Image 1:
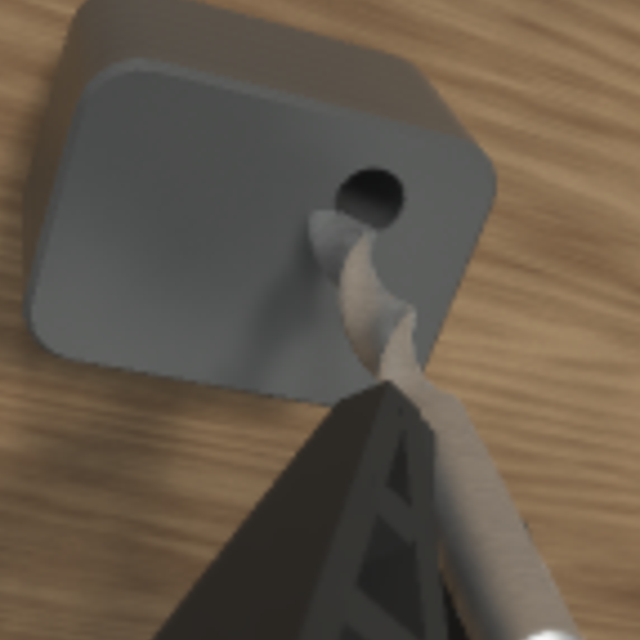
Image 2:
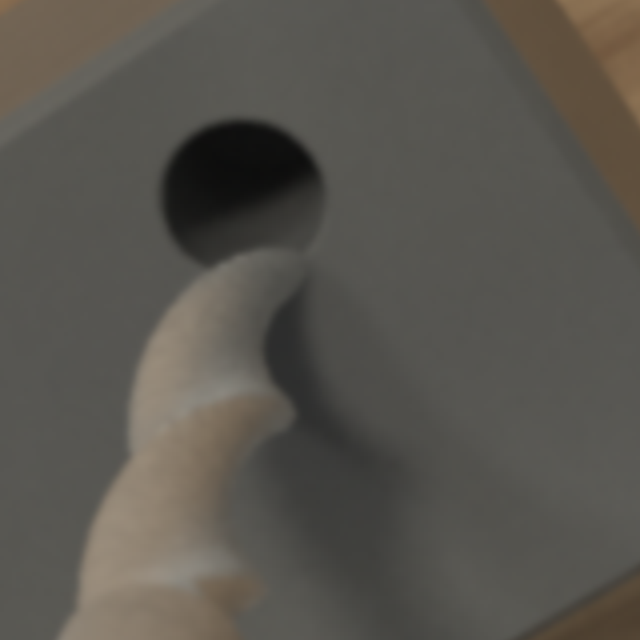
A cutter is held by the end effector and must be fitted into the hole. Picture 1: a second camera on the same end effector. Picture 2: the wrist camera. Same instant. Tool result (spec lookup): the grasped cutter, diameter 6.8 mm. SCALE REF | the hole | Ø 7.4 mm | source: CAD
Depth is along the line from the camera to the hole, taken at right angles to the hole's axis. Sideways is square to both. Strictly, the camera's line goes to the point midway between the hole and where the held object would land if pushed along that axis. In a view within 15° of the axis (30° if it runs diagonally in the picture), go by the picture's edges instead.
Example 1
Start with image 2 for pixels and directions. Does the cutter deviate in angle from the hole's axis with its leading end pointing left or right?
right
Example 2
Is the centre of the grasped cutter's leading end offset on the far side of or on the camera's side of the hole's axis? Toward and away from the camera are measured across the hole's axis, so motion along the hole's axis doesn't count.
far side
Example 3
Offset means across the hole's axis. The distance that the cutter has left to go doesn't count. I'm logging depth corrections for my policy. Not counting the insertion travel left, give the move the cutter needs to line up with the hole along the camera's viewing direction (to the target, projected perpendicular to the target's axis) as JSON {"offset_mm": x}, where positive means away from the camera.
{"offset_mm": -4.2}
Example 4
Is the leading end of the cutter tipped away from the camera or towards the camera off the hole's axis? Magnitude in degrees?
1 degree towards
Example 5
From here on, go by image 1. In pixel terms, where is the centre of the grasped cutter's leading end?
[337, 226]
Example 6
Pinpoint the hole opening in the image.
[370, 202]
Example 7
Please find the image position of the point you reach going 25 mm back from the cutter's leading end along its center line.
[389, 344]
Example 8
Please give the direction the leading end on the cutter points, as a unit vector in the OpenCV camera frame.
[-0.30, -0.48, 0.82]
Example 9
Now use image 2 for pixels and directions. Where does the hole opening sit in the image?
[243, 201]
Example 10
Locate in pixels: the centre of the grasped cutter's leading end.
[239, 292]
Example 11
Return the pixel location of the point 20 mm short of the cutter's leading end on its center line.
[200, 464]
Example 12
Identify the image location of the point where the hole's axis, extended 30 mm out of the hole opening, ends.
[205, 457]
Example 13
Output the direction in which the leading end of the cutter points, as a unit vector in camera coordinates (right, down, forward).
[0.05, -0.38, 0.92]
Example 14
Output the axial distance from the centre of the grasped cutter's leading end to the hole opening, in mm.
0.2
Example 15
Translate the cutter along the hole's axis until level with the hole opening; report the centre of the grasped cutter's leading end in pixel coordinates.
[239, 290]
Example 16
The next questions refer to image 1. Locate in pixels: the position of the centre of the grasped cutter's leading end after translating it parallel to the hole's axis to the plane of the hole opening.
[336, 225]
